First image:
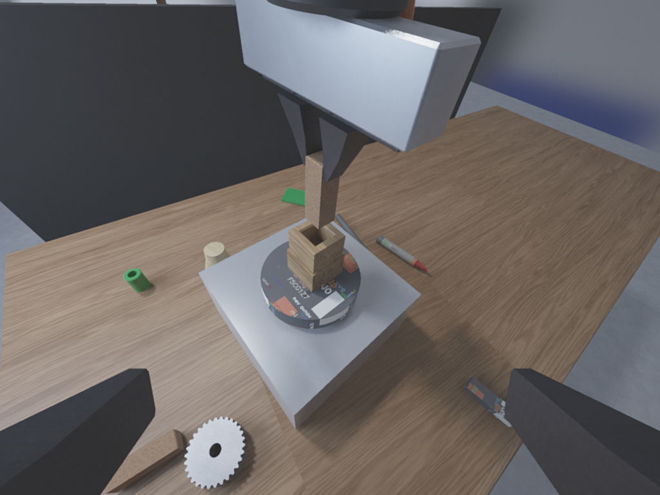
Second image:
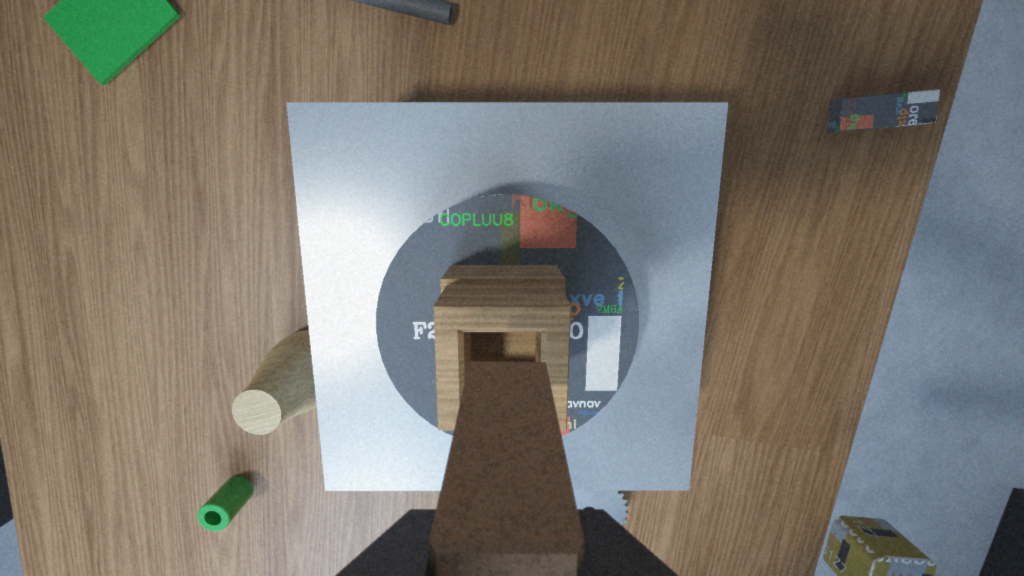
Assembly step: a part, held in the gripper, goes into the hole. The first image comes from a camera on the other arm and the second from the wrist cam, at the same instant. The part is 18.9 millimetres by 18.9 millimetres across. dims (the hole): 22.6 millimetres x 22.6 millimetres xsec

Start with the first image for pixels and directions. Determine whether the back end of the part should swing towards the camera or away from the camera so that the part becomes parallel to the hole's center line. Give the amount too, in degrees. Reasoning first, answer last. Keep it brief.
If it were straight, the part would be seen about 47° from end-on
It's seen about 47° from end-on
Its back end leans 47 - 47 = 0°
=> 0°

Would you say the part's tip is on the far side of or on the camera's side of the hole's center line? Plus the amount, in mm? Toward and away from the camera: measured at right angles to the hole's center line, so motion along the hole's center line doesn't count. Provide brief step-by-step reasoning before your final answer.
The first image: tip at x=319, y=219, hole at x=317, y=232
The second image: tip at x=507, y=395, hole at x=502, y=370
Let g be the gap along the axis, d the offset away from the first image's camera, and s the offset to the right in the first image
s ≈ 1.5 mm
In the first image it looks 12.0 mm out along the axis: 0.7 g + 0.72 d = 12.0
In the second image it looks 6.2 mm out along the axis: 0.38 g - 0.61 d - 0.7 s = 6.2
Solving: g = 17.9 mm, d = -0.7 mm
=> camera's side, 0.7 mm

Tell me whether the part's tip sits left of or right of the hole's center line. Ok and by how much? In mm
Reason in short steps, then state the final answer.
Tip at x=319, y=219, hole at x=317, y=232
Gap along the axis ≈ 17.9 mm
Pushed straight in, it lands at x=318, y=233
Its miss has a component of 1.5 px right
Scale that way ≈ 1.05 px/mm
Offset = 1.5 / 1.05 = 1.4 mm
=> right, 1.4 mm
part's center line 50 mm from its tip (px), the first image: x=322, y=171
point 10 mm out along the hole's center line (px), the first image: x=317, y=225
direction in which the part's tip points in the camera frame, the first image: [-0.08, 0.66, 0.75]
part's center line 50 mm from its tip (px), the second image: x=506, y=543
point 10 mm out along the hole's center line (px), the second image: x=502, y=384
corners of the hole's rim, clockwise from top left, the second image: x=462, y=333, x=541, y=333, x=540, y=406, x=464, y=406
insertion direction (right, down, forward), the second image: [0.00, -0.22, 0.97]
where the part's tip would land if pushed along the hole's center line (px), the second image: x=507, y=368

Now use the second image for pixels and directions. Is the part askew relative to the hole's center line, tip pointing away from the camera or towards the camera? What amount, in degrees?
0°

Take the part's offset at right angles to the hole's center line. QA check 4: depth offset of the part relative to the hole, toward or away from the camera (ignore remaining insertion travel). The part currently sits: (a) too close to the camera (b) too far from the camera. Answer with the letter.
a

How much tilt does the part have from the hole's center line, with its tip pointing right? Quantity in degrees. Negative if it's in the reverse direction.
0
